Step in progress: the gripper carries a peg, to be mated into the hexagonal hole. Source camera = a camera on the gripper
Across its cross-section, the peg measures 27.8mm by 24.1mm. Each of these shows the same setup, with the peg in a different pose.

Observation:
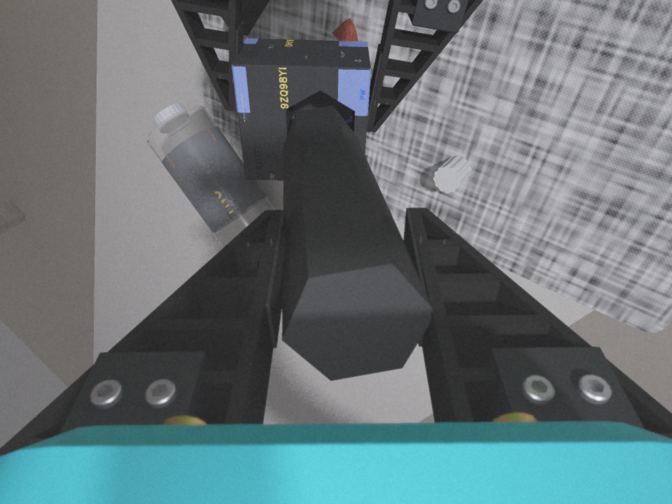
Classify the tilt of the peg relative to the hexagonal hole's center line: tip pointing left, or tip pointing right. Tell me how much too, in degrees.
left, 5°
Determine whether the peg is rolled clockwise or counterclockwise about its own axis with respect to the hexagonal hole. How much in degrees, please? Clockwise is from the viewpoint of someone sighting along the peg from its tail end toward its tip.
clockwise, 21°
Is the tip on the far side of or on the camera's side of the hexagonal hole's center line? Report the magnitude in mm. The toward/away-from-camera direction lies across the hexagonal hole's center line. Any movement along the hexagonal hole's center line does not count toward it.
far side, 2.0 mm
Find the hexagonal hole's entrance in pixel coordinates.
(320, 129)
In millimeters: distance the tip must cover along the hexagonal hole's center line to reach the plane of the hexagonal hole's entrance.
5.6 mm

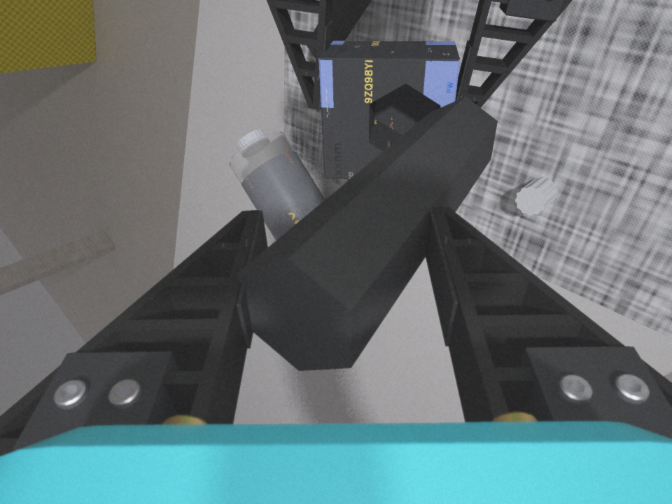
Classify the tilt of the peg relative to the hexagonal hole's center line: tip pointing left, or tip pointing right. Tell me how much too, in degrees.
right, 19°
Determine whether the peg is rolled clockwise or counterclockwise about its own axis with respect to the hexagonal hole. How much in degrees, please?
0°
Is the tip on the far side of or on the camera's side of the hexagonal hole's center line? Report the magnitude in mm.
far side, 3.5 mm
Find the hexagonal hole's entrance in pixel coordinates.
(403, 124)
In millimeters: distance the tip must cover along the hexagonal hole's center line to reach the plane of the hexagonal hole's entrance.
7.4 mm

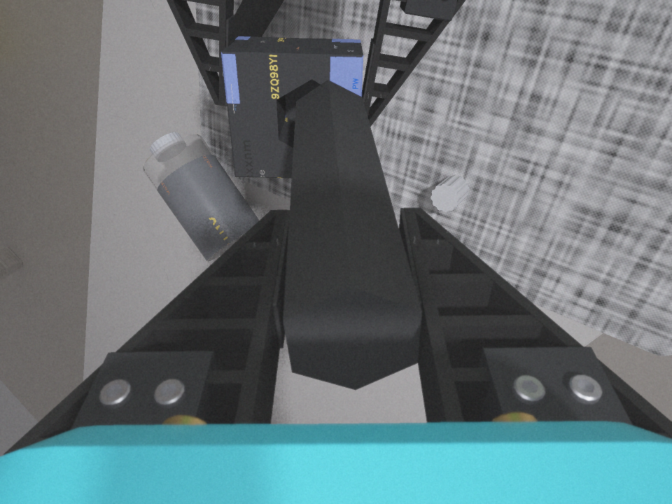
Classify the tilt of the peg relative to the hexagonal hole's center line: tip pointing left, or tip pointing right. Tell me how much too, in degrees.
left, 4°
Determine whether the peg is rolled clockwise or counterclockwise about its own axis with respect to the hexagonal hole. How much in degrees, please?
counterclockwise, 4°
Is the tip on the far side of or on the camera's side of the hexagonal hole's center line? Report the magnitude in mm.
camera's side, 2.6 mm
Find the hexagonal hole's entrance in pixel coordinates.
(312, 121)
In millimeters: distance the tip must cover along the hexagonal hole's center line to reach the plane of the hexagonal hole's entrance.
1.3 mm
